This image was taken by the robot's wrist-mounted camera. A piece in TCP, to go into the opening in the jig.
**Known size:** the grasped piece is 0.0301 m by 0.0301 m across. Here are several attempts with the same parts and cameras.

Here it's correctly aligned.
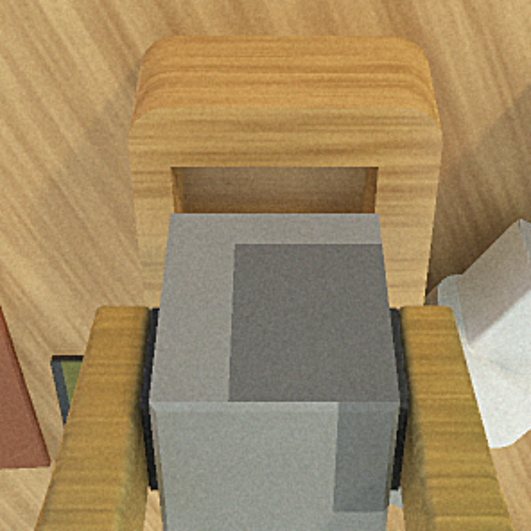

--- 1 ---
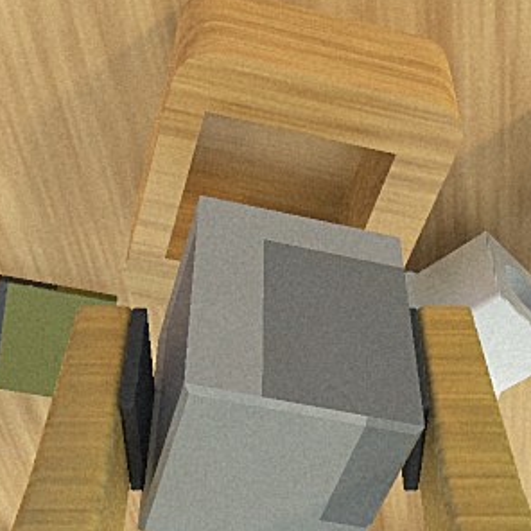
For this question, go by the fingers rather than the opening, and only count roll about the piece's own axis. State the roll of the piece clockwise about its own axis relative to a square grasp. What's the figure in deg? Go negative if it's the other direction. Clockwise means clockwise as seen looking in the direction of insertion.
15
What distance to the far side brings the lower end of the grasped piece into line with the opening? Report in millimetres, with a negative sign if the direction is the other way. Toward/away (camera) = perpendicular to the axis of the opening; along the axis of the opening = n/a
0
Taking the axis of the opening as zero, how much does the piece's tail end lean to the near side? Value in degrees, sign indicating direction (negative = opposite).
0
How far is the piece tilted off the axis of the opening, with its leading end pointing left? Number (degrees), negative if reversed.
0
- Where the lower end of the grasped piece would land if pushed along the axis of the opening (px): (274, 208)
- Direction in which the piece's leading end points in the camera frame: [0.00, -0.65, 0.76]
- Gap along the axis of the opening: 19 mm

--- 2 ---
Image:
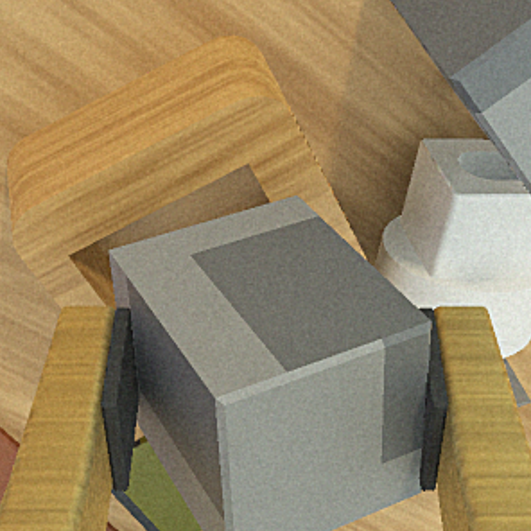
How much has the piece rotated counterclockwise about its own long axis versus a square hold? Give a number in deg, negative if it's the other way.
2
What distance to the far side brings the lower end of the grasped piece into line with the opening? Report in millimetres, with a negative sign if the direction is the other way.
3
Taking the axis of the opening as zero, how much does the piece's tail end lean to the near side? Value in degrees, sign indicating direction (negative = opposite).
1
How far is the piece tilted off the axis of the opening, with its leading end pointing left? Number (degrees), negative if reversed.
15
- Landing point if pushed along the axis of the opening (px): (198, 262)
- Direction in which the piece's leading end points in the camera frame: [-0.46, -0.47, 0.75]
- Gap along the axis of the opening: 10 mm
